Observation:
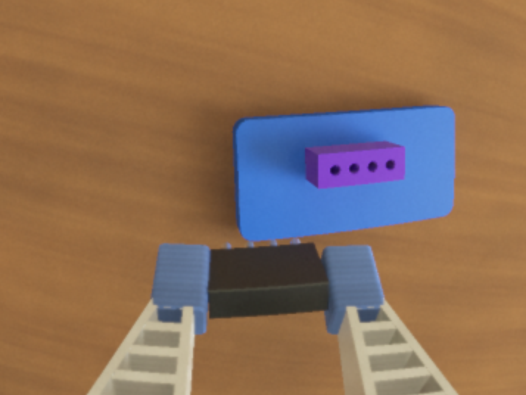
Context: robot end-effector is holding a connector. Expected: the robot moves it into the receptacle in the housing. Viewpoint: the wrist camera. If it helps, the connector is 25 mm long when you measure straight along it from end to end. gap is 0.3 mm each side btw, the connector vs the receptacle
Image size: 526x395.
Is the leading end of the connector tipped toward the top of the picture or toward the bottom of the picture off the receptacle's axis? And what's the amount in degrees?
Up, 5 deg
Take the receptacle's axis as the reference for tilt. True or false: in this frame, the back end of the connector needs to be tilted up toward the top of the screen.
True
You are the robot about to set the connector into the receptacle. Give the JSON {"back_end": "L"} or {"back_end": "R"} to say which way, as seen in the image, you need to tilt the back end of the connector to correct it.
{"back_end": "R"}
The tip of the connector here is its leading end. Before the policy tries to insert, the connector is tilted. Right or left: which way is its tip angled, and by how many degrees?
Right, 7 degrees
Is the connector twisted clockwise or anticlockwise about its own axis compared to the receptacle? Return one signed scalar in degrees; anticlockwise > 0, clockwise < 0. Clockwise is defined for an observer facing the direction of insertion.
1
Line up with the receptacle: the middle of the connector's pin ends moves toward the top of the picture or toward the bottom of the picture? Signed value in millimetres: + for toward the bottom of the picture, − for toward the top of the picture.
-14.0
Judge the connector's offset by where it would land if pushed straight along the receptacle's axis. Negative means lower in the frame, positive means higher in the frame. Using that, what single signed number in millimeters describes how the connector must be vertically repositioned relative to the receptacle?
+14.0 mm
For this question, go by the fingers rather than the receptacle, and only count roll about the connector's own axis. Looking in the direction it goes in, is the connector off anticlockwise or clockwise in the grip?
anticlockwise
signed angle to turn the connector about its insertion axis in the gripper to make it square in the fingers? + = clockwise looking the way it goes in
+5°
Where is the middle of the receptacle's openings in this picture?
[363, 167]
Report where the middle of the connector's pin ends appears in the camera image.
[260, 244]
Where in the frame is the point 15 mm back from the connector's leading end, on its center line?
[265, 276]
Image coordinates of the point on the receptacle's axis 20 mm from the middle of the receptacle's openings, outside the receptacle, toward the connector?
[397, 183]
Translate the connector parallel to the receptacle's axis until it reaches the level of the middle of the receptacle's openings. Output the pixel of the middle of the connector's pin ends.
[251, 227]
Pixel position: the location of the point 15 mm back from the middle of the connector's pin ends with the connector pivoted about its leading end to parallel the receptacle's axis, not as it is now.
[274, 269]
